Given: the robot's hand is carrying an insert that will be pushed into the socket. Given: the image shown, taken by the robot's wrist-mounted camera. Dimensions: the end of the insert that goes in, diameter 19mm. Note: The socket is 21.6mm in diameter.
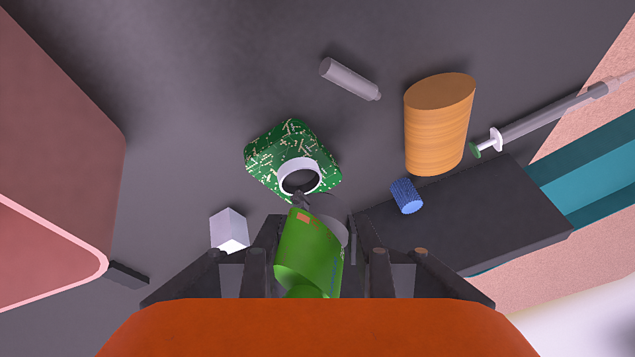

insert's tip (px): [324, 204]
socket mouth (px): [300, 182]
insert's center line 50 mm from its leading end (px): [306, 292]
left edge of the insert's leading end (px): [307, 205]
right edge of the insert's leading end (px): [341, 203]
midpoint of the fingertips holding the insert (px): [317, 228]
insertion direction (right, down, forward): [-0.26, -0.74, 0.62]
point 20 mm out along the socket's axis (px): [309, 211]
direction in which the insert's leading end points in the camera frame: [0.16, -0.66, 0.73]
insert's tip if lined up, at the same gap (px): [308, 208]
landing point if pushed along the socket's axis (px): [315, 178]
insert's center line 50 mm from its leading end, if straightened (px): [355, 297]
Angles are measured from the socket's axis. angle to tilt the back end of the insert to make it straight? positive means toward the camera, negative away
-12.9°
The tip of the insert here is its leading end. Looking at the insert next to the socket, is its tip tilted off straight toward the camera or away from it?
Its tip is tilted off away from the camera.
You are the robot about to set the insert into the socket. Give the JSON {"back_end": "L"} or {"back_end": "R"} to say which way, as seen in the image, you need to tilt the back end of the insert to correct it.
{"back_end": "R"}
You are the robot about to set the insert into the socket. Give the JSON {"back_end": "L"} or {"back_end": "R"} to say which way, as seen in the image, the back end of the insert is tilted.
{"back_end": "L"}
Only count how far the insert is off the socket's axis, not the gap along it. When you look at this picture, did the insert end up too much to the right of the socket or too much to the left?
right
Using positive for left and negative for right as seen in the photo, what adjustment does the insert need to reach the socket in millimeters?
+8.2 mm
